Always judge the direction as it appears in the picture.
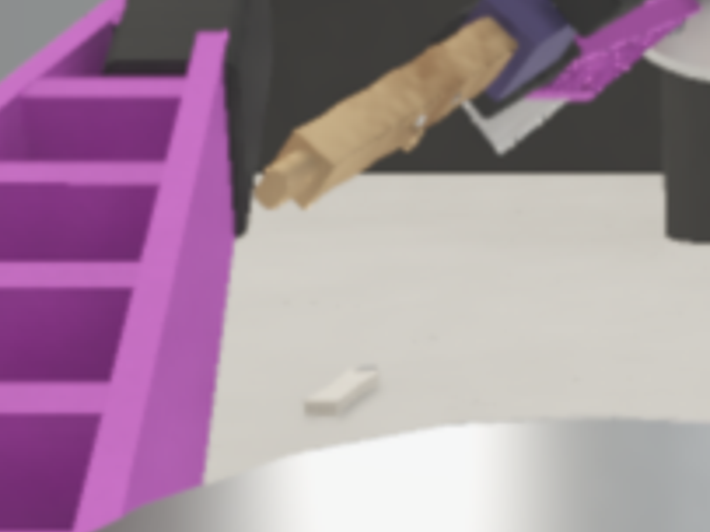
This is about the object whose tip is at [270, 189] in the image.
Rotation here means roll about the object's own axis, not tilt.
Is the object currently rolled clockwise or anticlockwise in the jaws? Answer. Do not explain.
Anticlockwise
